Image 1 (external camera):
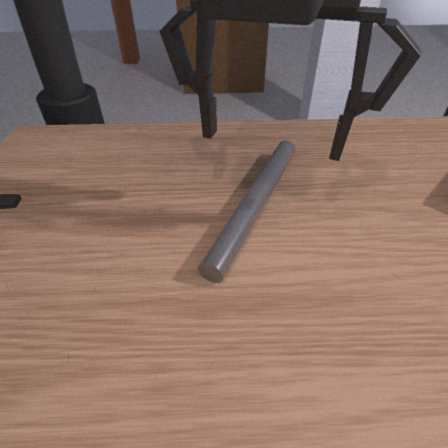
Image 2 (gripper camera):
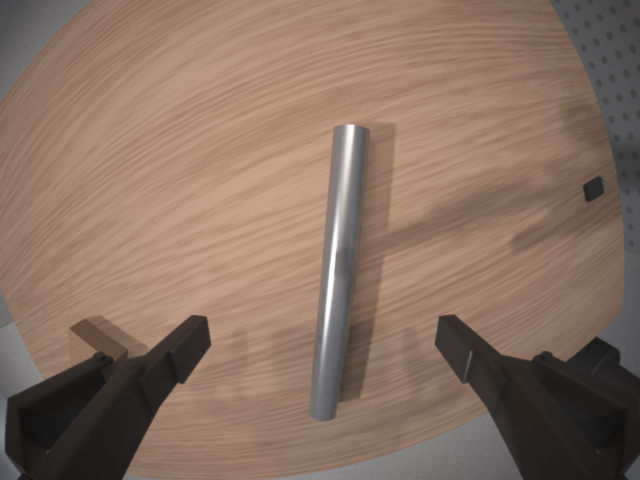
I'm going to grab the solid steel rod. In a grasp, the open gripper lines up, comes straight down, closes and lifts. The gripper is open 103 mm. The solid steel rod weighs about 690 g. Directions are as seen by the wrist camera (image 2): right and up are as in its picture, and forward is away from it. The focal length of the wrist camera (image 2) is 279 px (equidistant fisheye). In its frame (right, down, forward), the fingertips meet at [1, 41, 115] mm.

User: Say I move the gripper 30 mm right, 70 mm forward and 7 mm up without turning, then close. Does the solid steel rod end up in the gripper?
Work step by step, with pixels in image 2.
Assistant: Open fingertips: [290, 290] and [436, 287]
Their height above the table: 7 mm
Way in: clear.
The fingers overlap it by 16 mm from their tips.
Width at the pads: 23 mm
Once gripped, the pads press on it head-on.
Weight: about 690 g
Center of mass: [336, 293], 0 mm horizontally from the middle of where it's gripped
The pads can hold that.
Answer: Yes

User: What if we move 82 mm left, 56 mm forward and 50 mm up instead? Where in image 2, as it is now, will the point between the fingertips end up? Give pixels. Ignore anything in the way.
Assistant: [196, 226]

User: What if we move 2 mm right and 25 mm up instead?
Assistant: [327, 279]

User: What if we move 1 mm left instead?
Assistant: [321, 335]

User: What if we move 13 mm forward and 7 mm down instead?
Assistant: [322, 340]

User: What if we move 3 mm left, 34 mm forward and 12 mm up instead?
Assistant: [317, 294]

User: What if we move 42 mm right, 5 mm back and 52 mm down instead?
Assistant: [407, 429]

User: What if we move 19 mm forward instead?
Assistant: [322, 322]

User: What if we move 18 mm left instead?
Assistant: [280, 335]
